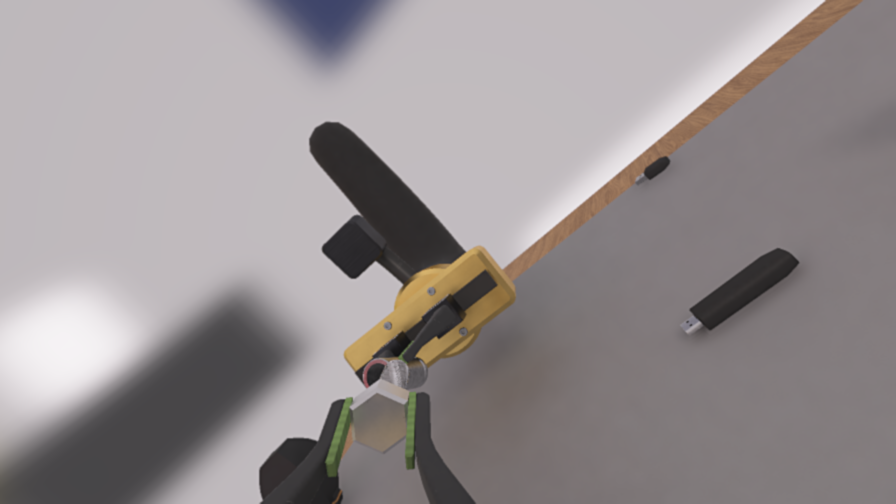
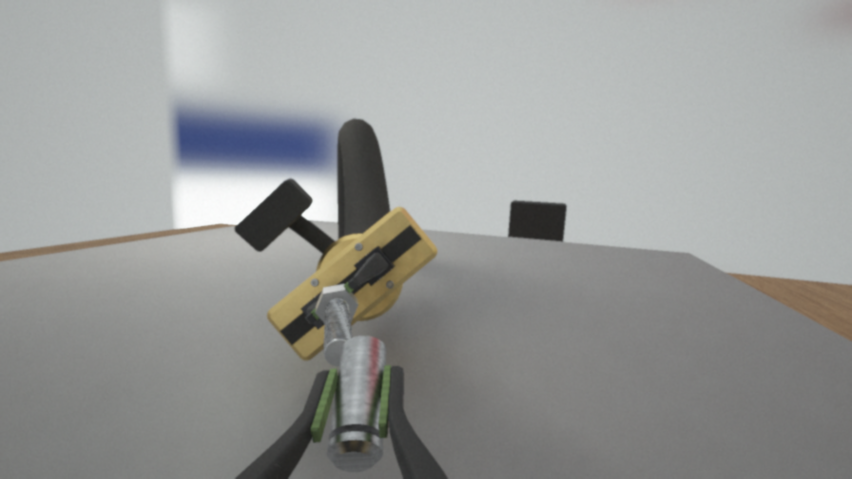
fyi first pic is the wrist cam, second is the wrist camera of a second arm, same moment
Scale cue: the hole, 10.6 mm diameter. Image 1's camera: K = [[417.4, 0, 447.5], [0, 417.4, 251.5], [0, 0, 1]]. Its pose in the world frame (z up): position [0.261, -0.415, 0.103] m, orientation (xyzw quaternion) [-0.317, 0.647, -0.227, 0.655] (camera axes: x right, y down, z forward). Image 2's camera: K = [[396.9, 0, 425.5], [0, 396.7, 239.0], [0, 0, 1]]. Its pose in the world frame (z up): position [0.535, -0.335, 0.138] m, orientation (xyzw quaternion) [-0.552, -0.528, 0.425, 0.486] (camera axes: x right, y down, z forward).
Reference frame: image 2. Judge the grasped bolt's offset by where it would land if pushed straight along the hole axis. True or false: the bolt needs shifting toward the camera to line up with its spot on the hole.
True

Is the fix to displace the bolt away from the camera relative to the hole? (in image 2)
No
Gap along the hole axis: 2.1 mm
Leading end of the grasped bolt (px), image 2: [339, 353]
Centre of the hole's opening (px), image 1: [377, 376]

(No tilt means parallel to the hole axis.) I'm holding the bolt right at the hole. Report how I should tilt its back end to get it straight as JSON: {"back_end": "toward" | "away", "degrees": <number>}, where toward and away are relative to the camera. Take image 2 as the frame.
{"back_end": "toward", "degrees": 25}

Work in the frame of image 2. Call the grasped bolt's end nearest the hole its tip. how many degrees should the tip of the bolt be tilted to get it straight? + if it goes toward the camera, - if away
-25°
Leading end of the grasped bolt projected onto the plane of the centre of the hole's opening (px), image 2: [338, 358]
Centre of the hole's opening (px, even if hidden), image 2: [364, 349]

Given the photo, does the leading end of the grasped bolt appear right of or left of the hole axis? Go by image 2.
Left

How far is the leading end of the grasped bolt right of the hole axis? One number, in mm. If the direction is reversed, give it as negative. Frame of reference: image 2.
-7.8
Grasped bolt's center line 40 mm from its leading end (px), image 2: [337, 308]
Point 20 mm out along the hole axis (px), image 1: [348, 380]
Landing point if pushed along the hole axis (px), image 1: [399, 371]
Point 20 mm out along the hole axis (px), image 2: [368, 304]
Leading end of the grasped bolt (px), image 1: [396, 372]
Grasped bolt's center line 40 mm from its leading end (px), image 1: [383, 410]

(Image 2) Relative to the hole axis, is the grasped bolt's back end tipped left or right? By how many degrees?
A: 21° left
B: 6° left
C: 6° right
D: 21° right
B

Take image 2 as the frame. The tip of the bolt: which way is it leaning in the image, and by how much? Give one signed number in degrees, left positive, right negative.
-6°
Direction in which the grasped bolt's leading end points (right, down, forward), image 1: [-0.03, 0.01, 1.00]
